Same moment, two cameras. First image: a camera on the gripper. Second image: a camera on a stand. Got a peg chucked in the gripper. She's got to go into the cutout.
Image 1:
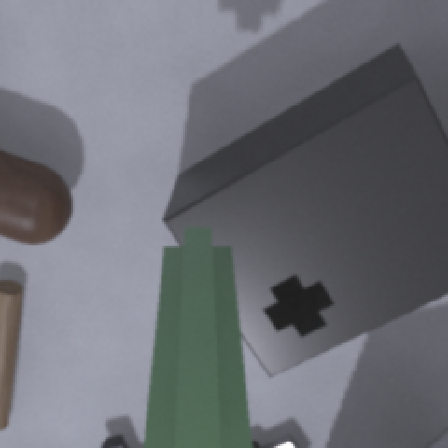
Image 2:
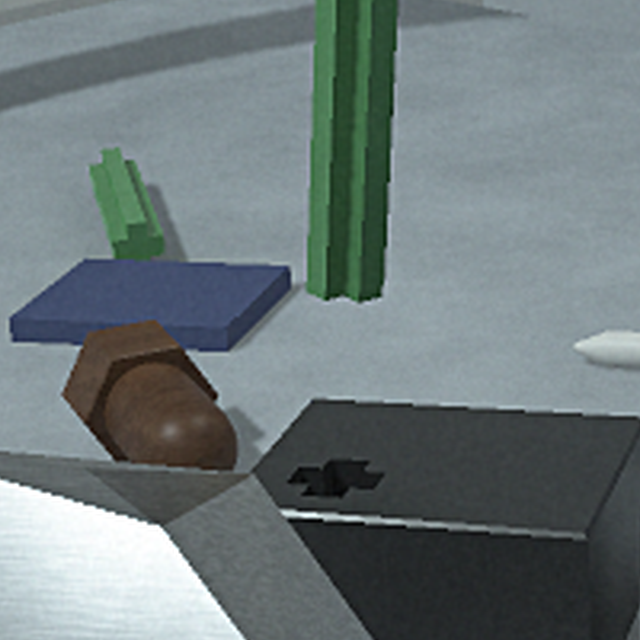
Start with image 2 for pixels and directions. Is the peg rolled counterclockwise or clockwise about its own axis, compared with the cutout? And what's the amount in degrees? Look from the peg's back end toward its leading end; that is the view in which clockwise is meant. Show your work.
Across its leading end, its midline runs from (315, 296) to (374, 280)
Matched to the cutout, that would run from (333, 301) to (357, 276)
So it's rolled about 32° clockwise
Final answer: clockwise, 32°

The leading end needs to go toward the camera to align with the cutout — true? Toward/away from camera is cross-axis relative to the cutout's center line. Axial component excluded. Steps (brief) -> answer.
Image 2: leading end at (345, 288), cutout at (336, 478)
Image 1: leading end at (197, 258), cutout at (298, 306)
Let g be the gap along the axis, d the offset away from image 2's camera, and s the offset to the right in image 2
s ≈ 4.2 mm
In image 2 it looks 35.2 mm out along the axis: 0.92 g + 0.4 d = 35.2
In image 1 it looks -10.8 mm out along the axis: 0.47 g - 0.6 d - 0.65 s = -10.8
Solving: g = 24.2 mm, d = 32.4 mm
Final answer: yes

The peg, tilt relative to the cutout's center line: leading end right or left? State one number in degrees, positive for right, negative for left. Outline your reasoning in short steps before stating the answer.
Leading end at (345, 288)
50 mm back along its center line: (356, 26)
If it were straight, that would be at (326, 24)
The difference has a component of 29.5 px right
At about 5.62 px/mm, that's 29.5 / 5.62 = 5.2 mm
Its back end leans asin(5.2 / 50) = 6° that way, so its leading end points left
Final answer: -6

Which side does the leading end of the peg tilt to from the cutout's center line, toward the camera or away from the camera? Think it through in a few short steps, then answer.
If it were straight, the peg would be seen about 71° from end-on
It's seen about 69° from end-on
Its back end leans 71 - 69 = 2° toward the camera, so its leading end points away from the camera
Final answer: away

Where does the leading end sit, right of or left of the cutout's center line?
right

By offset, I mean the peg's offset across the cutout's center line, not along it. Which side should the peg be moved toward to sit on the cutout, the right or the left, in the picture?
left
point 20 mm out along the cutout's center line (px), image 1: (299, 347)
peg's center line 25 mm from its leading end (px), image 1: (197, 308)
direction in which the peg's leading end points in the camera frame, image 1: [0.00, -0.48, 0.88]
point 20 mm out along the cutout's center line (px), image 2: (328, 373)
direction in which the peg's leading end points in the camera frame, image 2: [-0.02, 0.91, 0.41]
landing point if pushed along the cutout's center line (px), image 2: (354, 408)
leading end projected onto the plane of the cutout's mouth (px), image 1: (207, 216)

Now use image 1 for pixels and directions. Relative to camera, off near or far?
Near

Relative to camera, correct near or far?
Far

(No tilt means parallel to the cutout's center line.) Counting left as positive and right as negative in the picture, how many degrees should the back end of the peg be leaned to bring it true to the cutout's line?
5°

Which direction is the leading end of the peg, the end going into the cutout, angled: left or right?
left
